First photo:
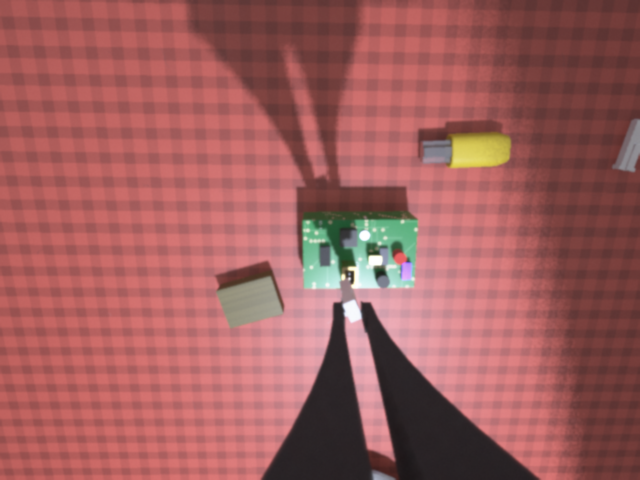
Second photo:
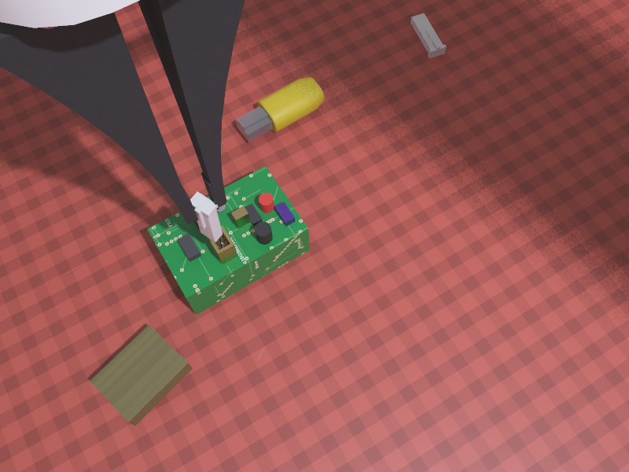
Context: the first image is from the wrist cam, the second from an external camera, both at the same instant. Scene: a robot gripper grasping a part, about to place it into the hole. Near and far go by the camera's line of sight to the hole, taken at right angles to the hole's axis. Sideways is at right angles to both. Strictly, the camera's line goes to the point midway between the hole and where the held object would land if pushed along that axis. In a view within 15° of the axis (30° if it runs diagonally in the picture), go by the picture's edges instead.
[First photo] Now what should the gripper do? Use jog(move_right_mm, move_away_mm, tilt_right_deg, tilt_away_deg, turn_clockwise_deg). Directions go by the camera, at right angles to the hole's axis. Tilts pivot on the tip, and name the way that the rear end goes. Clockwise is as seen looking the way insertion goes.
jog(2.6, -0.1, -1, -3, 24)
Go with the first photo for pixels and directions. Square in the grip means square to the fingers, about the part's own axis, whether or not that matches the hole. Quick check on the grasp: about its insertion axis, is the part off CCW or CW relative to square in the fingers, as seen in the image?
CCW
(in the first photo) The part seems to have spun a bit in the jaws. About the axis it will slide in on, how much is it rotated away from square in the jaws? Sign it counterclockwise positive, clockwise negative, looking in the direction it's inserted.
24°
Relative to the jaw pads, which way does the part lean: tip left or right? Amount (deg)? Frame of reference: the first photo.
2 degrees left
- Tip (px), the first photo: (346, 285)
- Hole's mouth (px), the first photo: (349, 277)
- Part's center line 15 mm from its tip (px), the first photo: (349, 299)
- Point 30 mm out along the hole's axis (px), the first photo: (355, 300)
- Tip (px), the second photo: (211, 233)
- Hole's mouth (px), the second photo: (220, 239)
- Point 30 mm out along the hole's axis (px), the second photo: (208, 207)
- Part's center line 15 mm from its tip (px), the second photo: (207, 217)
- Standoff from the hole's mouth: 10.4 mm
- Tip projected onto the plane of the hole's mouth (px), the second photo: (215, 243)
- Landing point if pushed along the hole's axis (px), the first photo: (344, 278)
